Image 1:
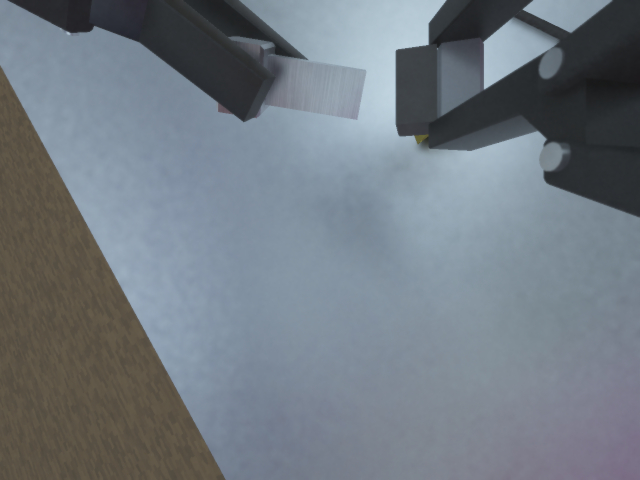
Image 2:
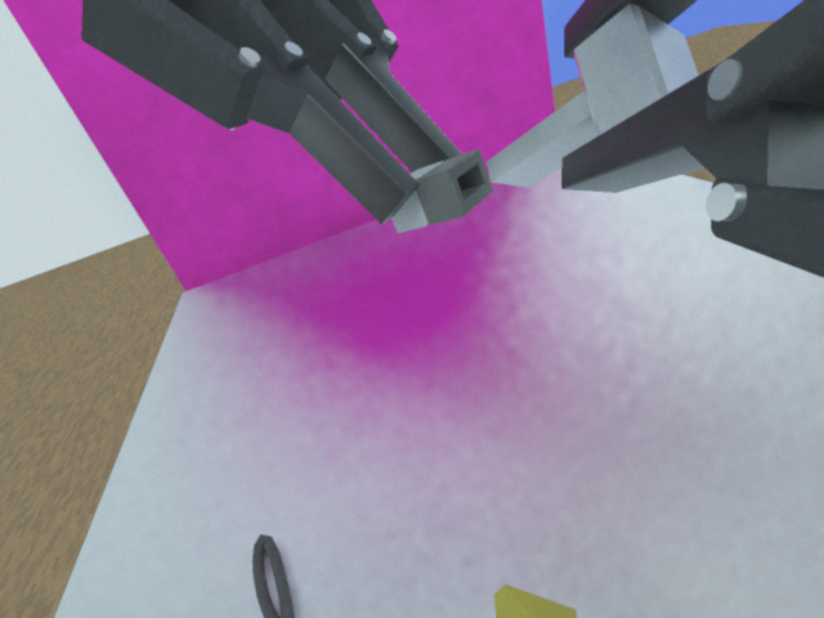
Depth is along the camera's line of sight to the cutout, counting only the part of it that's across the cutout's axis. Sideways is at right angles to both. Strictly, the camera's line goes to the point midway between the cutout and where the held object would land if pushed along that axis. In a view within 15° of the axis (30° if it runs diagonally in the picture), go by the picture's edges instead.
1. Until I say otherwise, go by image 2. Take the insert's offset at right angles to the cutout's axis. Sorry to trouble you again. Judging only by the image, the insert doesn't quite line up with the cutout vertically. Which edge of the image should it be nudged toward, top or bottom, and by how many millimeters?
Top, 1.1 mm
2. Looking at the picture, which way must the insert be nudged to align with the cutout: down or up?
Up
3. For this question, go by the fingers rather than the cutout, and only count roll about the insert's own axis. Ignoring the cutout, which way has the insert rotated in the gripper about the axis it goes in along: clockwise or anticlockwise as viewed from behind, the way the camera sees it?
anticlockwise
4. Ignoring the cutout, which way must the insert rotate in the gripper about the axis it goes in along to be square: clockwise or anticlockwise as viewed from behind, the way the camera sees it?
clockwise
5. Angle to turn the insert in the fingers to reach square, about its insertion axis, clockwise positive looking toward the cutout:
+4°
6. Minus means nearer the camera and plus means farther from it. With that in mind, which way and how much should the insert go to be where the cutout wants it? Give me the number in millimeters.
+1.5 mm
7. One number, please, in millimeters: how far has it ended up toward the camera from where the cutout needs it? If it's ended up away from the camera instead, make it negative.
+1.5 mm
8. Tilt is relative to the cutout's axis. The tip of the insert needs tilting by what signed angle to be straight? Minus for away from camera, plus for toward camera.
+12°
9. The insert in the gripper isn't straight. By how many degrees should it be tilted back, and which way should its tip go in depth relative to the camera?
12°, tip toward the camera
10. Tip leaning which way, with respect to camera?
Away from the camera.
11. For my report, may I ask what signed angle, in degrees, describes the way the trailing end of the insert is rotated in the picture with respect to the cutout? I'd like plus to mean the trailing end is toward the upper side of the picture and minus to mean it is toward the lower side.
+15°
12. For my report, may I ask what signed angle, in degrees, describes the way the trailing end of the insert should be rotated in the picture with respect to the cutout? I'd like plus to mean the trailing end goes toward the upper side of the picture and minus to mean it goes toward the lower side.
-15°
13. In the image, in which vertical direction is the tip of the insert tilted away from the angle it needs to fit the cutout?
Down
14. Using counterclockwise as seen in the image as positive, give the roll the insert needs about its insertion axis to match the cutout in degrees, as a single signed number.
29
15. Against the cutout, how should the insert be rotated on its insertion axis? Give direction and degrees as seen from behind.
Anticlockwise 29°
